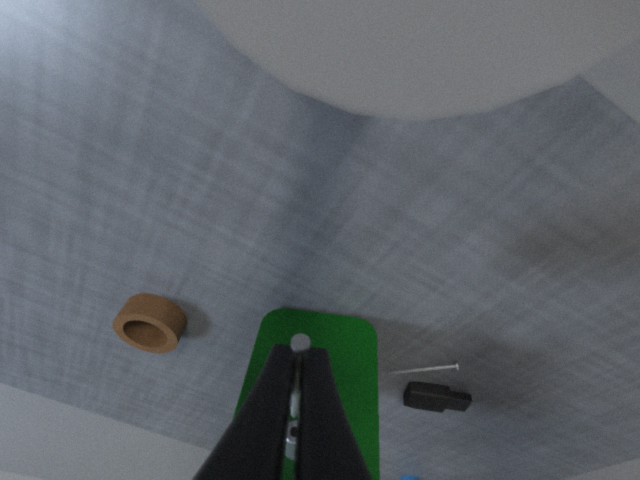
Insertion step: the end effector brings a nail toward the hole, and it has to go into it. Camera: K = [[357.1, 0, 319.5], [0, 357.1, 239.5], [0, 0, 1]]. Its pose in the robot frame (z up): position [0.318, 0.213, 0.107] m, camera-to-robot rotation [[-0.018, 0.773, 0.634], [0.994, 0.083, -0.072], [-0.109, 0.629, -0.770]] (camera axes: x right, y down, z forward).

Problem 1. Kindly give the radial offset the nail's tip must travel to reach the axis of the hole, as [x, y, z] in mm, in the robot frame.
[0.0, 0.3, -2.2]
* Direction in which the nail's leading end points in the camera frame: [-0.09, 0.78, 0.62]
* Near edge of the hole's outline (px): [295, 436]
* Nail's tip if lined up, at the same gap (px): [296, 409]

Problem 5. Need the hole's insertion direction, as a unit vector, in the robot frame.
[1.00, -0.04, 0.00]

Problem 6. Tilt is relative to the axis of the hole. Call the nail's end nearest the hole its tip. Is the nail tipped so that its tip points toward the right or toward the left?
Its tip points toward the left.

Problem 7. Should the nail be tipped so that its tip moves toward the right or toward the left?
Its tip should move toward the right.
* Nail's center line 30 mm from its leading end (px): [299, 356]

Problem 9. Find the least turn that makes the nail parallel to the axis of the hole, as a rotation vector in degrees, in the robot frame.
[0, 1, 2]

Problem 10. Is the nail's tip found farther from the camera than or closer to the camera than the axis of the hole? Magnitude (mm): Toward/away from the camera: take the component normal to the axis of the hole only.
Closer, 2.2 mm

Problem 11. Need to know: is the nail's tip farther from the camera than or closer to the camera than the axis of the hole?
Closer

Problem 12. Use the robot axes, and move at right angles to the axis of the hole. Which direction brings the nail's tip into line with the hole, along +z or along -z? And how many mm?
-z, 2.2 mm

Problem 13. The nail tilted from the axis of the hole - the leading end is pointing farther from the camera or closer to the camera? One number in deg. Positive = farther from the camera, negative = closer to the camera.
-0.7
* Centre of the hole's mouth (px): [295, 431]
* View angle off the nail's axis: 24.6°

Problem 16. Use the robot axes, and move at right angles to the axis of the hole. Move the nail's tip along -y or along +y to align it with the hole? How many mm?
+y, 0.3 mm
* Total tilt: 1.8°
